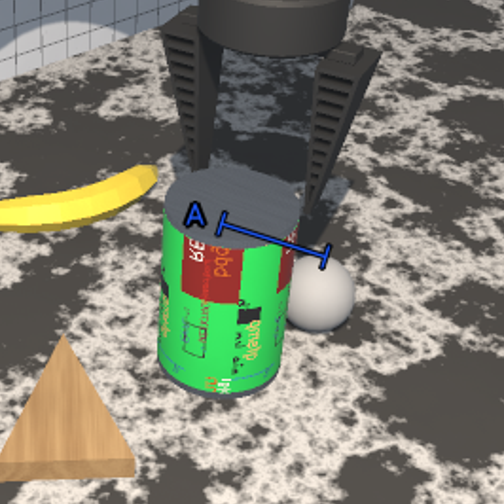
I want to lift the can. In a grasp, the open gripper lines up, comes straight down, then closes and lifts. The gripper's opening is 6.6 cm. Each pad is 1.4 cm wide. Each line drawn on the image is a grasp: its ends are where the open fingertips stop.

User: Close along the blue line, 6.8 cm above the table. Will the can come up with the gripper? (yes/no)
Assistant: no
